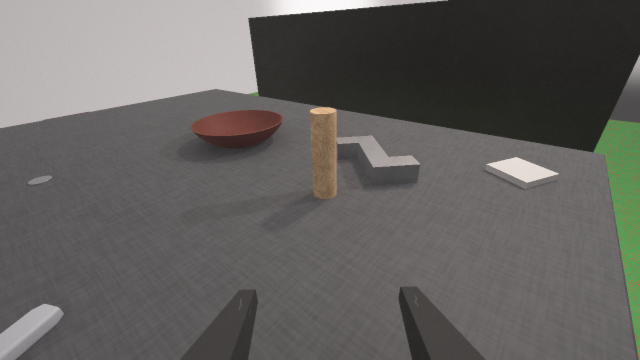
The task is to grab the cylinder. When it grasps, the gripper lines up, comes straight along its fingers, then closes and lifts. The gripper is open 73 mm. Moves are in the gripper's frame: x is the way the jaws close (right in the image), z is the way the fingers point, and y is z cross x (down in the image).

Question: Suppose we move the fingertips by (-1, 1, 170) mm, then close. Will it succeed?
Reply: No

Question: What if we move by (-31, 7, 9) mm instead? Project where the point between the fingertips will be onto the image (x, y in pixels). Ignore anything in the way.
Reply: (272, 290)

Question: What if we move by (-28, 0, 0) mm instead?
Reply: (274, 294)

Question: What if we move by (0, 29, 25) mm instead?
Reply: (327, 292)
